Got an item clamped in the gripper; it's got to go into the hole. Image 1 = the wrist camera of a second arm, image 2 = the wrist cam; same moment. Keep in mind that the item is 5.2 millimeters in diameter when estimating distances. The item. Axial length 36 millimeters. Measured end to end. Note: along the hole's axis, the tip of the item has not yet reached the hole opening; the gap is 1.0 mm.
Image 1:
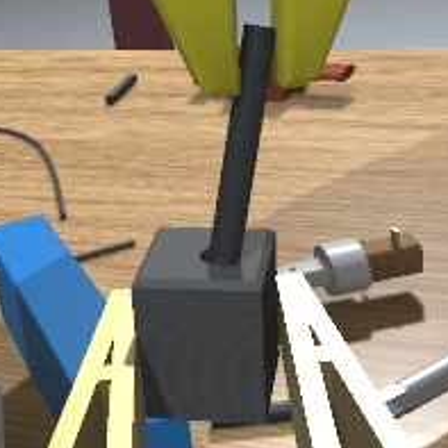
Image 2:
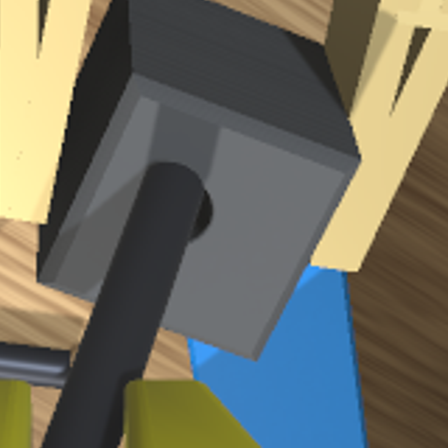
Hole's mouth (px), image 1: (219, 254)
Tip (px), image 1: (224, 256)
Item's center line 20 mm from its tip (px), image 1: (244, 131)
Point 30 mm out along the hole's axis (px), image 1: (209, 75)
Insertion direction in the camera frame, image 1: [0.07, 0.89, 0.45]
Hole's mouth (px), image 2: (174, 211)
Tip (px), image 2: (173, 187)
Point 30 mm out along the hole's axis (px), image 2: (194, 408)
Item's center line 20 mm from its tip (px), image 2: (115, 349)
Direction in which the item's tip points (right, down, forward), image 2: [0.25, -0.57, 0.78]
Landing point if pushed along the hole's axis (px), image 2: (172, 182)
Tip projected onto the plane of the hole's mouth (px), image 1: (224, 261)

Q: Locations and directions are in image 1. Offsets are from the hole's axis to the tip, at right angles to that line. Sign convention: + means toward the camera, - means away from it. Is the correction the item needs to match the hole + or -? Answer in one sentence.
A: The correction is -.

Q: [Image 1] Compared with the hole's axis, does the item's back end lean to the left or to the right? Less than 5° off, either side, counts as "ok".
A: Right

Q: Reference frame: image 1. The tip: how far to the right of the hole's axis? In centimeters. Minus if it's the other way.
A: 0.08

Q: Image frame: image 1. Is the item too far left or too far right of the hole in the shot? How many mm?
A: Right, 0.8 mm

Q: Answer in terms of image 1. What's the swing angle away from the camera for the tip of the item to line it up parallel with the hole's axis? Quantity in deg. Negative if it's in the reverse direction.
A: 14.8

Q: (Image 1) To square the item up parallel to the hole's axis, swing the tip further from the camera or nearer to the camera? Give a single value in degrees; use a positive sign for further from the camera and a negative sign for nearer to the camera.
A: 14.8
